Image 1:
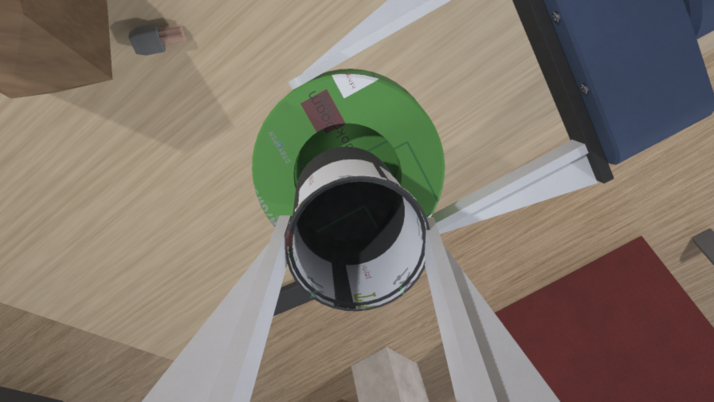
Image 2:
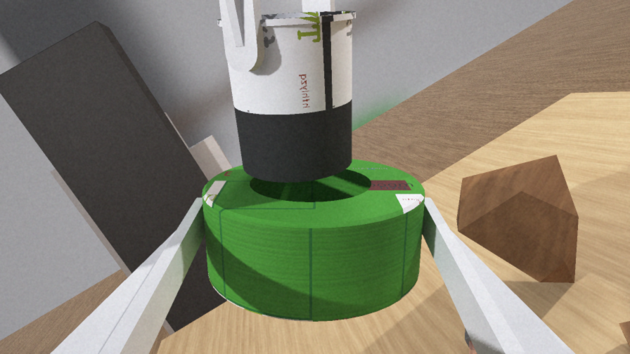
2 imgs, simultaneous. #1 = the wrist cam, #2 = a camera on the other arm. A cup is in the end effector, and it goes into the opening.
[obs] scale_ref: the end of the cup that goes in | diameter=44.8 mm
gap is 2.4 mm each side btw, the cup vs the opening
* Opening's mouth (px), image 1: [347, 177]
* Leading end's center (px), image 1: [345, 195]
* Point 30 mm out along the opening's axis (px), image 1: [345, 197]
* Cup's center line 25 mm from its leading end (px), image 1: [350, 214]
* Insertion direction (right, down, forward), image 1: [0.01, -0.31, 0.95]
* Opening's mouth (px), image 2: [310, 181]
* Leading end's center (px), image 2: [297, 161]
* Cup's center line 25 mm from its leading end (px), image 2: [293, 101]
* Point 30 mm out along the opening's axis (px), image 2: [310, 108]
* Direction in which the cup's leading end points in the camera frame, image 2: [0.05, 0.93, 0.37]
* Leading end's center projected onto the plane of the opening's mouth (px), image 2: [297, 179]
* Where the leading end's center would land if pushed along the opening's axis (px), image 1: [346, 190]
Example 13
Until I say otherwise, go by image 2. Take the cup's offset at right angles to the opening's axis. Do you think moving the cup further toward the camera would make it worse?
No
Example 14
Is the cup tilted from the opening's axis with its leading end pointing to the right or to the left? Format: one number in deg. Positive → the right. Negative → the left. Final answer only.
+3
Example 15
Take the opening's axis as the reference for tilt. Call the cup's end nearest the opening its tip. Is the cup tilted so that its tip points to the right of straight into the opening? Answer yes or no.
yes
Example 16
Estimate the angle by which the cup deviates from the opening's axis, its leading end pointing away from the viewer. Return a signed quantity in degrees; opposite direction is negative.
+5
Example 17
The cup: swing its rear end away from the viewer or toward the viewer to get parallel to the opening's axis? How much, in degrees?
Away, 5°
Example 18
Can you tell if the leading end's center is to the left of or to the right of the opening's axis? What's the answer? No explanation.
Left
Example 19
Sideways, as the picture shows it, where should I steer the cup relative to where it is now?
Further right
